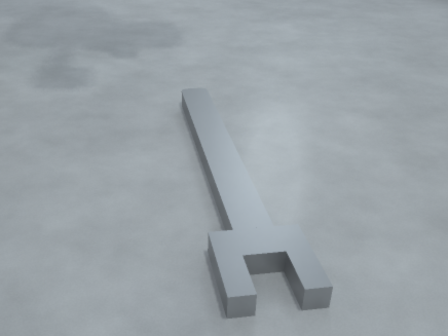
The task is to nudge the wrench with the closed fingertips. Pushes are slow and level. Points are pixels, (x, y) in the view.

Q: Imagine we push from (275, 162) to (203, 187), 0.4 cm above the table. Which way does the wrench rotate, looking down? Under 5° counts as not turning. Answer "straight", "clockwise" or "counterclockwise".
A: straight
